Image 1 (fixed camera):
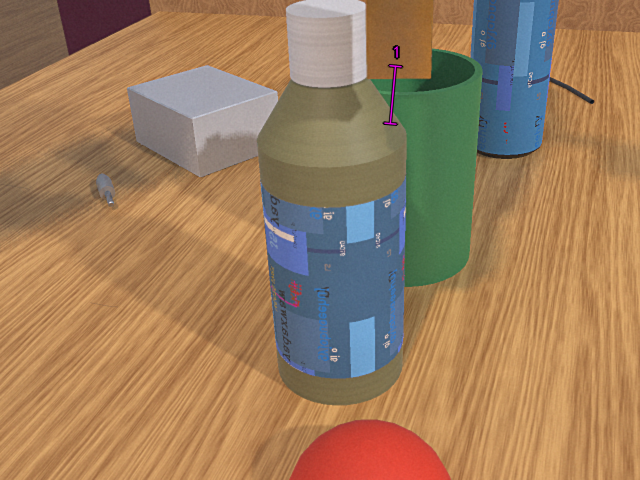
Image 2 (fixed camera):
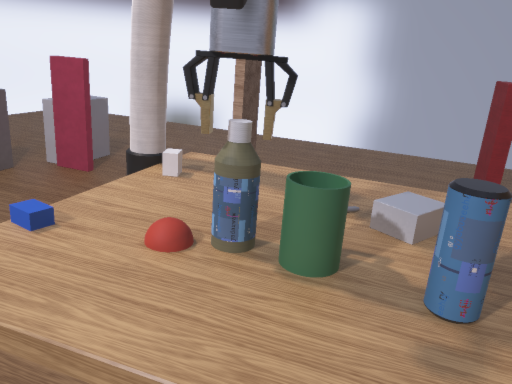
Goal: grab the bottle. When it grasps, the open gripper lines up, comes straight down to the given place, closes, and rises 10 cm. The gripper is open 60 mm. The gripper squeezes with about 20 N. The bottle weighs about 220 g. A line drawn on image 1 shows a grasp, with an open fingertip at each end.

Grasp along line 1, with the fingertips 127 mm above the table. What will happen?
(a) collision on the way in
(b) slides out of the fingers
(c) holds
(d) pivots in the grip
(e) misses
b

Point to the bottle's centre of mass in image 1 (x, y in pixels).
(335, 236)
